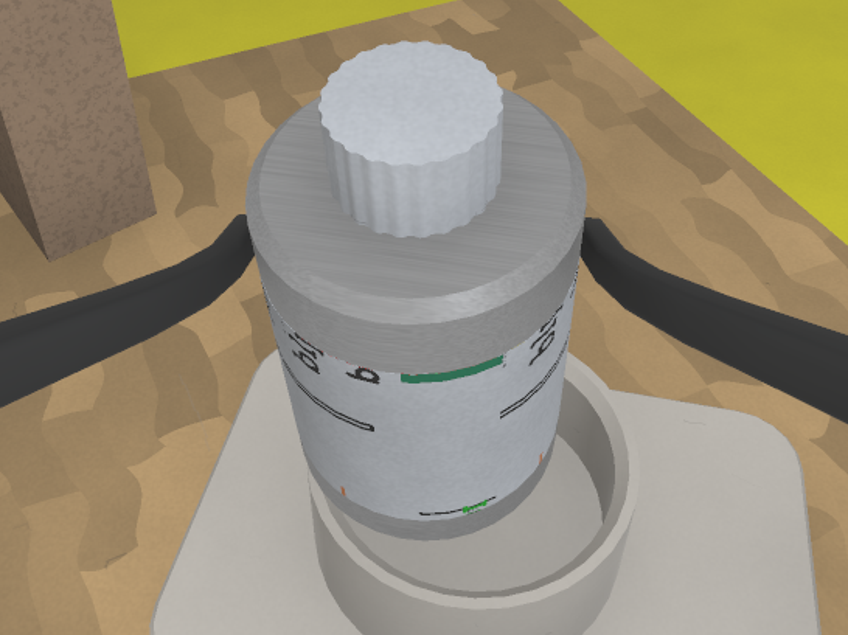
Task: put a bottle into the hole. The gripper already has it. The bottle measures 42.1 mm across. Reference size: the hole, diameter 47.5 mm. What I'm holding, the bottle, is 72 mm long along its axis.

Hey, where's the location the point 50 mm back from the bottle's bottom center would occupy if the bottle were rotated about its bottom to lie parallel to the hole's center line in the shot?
[433, 193]
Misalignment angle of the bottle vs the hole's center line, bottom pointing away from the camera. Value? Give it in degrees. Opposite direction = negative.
7
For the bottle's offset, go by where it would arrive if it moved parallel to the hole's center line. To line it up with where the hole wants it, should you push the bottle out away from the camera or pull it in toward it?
Pull in
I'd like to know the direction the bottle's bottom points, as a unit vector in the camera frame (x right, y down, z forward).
[0.03, 0.70, 0.71]
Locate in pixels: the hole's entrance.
[472, 446]
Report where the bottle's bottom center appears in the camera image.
[428, 420]
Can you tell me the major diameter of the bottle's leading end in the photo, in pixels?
229 px
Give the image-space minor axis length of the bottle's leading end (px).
206 px
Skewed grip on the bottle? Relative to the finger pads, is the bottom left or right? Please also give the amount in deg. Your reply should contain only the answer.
right, 2 degrees
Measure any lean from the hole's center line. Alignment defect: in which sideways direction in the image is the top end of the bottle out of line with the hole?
Left
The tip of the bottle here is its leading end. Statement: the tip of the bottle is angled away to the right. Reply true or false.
true
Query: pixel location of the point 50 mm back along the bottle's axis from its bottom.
[417, 225]
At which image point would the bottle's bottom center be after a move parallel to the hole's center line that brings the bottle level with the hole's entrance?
[427, 432]
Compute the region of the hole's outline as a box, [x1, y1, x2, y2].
[330, 337, 616, 584]
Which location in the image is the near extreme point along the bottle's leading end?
[421, 533]
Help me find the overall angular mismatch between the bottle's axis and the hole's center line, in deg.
7 degrees
